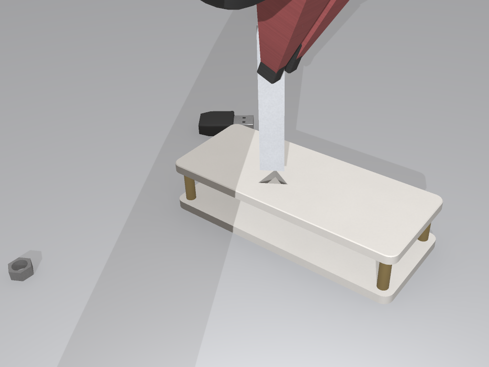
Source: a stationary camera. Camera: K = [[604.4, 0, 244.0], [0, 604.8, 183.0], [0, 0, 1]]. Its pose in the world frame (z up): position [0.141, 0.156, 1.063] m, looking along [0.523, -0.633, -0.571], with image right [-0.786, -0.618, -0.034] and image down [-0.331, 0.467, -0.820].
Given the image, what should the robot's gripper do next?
It's lined up and straight, so guide it straight in.

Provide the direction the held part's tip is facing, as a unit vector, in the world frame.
[0.00, 0.00, -1.00]

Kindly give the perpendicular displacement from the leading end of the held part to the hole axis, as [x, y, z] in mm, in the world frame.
[-0.5, 0.0, 0.0]

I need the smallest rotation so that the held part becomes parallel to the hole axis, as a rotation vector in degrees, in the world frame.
[0, 0, 0]

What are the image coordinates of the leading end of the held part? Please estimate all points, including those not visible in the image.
(272, 166)

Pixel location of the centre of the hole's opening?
(273, 178)

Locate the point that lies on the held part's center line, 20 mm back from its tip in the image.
(272, 128)

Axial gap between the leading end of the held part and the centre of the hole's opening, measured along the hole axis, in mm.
6 mm

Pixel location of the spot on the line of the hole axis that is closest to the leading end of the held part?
(273, 167)

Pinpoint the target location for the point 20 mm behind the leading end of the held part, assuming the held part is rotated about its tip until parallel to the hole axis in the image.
(272, 128)

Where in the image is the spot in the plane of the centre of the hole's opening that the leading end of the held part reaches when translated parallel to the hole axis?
(272, 178)
